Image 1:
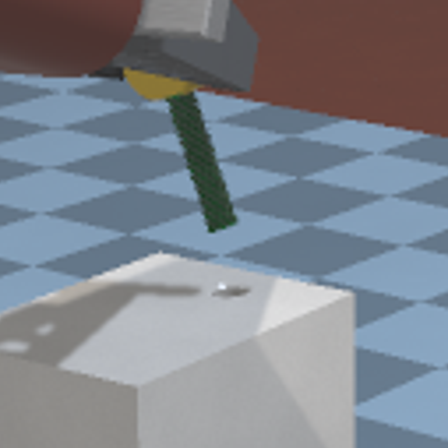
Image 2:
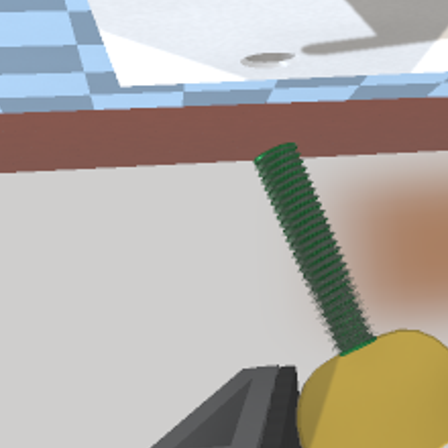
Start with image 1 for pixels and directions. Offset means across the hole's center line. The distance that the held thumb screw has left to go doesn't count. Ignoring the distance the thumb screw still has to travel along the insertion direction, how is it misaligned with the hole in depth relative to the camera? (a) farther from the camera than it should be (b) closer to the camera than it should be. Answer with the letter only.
b

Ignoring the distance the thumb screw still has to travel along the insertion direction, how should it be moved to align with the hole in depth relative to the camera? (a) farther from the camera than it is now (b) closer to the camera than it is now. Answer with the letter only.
a

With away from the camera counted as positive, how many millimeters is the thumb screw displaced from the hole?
-1.6 mm

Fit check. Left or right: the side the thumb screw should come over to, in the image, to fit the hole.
Right

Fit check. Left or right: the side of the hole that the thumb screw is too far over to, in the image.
Left

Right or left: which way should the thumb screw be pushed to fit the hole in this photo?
It should be pushed to the right.

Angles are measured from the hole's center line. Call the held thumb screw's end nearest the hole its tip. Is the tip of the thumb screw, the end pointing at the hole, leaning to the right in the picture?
Yes

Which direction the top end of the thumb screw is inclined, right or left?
It is inclined to the left.

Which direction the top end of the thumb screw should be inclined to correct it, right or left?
It should be inclined to the right.

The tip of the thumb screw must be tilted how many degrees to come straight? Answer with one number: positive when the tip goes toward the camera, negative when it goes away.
-10°
